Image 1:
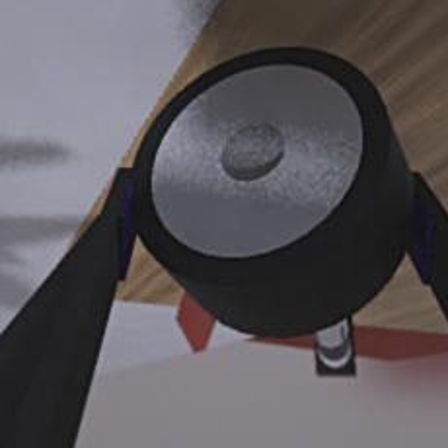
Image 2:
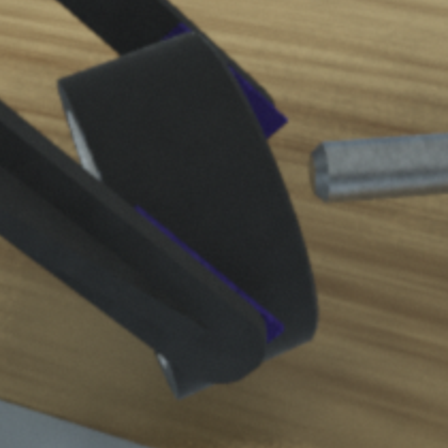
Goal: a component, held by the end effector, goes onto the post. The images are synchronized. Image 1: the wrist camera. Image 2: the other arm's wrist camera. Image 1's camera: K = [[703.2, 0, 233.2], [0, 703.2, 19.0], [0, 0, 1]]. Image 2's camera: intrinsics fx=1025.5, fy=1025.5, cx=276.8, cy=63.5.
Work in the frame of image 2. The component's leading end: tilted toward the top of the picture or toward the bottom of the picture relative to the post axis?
Up

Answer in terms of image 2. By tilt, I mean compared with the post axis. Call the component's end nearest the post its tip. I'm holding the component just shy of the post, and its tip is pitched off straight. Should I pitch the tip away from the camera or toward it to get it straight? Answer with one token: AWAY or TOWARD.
TOWARD

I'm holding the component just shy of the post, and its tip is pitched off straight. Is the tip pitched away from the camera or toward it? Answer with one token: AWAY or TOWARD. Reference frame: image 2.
AWAY

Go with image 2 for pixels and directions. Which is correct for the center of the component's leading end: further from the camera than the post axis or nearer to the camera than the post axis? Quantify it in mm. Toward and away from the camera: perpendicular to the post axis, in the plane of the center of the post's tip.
1.9 mm nearer
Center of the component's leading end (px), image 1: (291, 212)
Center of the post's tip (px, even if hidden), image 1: (305, 225)
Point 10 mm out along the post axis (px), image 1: (302, 208)
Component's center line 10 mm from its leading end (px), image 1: (272, 183)
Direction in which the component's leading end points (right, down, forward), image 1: [0.37, 0.68, 0.63]
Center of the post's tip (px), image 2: (312, 173)
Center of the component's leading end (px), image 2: (249, 183)
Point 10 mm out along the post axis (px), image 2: (243, 178)
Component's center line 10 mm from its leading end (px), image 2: (182, 210)
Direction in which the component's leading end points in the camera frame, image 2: [0.91, -0.34, 0.25]
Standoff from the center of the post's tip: 9.4 mm
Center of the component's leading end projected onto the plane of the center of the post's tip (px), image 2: (315, 178)
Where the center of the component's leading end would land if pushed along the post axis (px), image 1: (295, 228)

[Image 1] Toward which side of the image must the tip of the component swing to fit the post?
Left

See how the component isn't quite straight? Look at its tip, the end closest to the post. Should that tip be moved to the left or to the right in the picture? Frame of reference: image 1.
Left
